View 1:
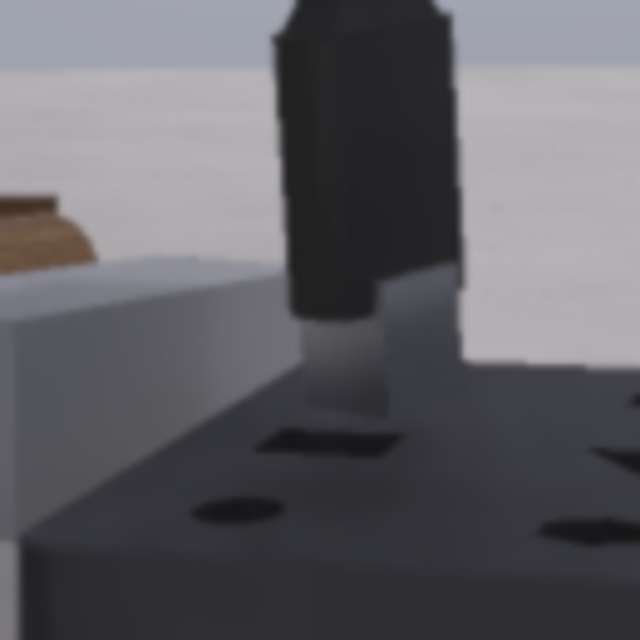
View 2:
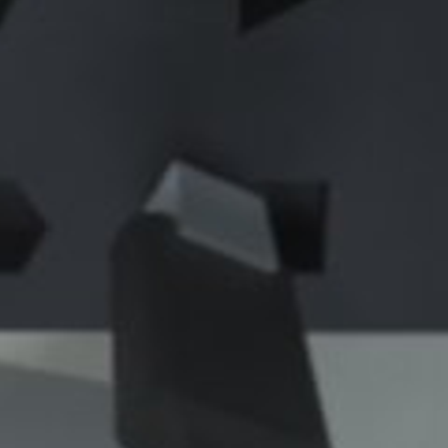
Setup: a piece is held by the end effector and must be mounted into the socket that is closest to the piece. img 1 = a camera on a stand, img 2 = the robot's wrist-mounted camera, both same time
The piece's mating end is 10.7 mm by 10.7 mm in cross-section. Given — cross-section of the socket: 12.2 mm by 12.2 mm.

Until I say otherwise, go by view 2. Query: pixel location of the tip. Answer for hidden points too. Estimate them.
[194, 215]

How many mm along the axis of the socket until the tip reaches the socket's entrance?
3 mm

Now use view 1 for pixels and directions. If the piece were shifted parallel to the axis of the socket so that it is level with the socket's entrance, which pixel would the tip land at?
[384, 429]

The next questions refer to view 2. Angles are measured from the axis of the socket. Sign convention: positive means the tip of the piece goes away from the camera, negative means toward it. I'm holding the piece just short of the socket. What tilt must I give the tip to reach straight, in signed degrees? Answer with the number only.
3

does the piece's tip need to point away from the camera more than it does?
yes

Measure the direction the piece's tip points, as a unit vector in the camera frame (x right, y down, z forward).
[-0.09, -0.56, 0.83]

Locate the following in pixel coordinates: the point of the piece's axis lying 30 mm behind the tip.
[220, 402]

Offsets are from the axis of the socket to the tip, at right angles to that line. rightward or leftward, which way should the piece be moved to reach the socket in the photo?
rightward

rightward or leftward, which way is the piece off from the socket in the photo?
leftward

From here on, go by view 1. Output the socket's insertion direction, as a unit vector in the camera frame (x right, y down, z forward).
[0.00, 0.99, 0.15]

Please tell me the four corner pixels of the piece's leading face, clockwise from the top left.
[308, 405], [380, 382], [460, 395], [389, 419]

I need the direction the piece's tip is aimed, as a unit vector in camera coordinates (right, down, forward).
[0.07, 0.97, 0.22]

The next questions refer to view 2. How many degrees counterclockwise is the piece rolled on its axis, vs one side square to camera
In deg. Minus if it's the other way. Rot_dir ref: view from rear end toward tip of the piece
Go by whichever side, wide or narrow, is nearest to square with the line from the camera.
-36

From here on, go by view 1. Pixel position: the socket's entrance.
[329, 442]

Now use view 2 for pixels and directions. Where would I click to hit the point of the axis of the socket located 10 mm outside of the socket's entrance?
[275, 278]

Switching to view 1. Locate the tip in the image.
[384, 400]

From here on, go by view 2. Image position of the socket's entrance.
[271, 228]

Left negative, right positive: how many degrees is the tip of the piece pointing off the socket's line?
-5°

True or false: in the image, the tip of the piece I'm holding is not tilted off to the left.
False

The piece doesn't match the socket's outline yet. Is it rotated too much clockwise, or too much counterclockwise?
It's rotated too much clockwise.

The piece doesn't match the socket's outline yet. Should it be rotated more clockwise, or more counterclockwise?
It should be rotated more counterclockwise.

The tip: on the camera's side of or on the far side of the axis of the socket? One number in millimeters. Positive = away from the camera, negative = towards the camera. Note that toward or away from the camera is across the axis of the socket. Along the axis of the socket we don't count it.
-3

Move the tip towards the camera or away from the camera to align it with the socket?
away

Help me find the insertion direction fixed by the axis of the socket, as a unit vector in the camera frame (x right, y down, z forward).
[0.00, -0.52, 0.85]

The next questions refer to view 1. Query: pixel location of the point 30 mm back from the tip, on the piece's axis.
[366, 85]

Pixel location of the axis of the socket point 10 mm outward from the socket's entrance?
[330, 335]

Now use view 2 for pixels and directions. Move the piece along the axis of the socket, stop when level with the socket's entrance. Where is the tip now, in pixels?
[195, 202]

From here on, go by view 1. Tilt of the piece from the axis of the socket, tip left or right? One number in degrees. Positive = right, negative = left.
4
